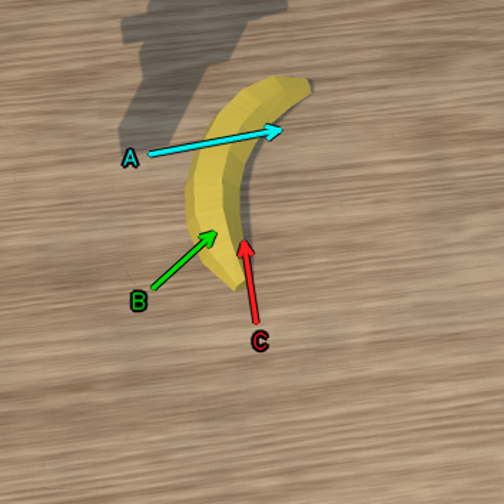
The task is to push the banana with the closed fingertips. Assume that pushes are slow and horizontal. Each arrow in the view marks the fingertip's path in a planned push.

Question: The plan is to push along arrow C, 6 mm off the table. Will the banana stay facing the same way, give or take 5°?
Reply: Yes
